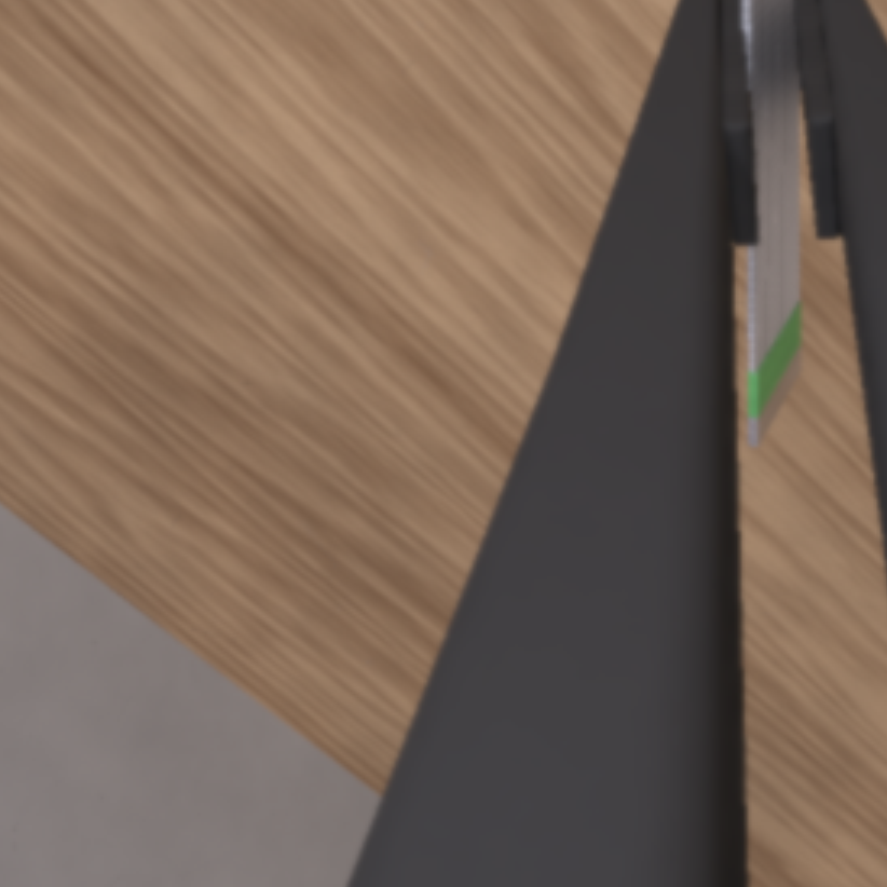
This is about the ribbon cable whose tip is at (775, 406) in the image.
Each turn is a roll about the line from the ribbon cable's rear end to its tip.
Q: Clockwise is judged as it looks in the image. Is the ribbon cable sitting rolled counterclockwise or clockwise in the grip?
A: clockwise
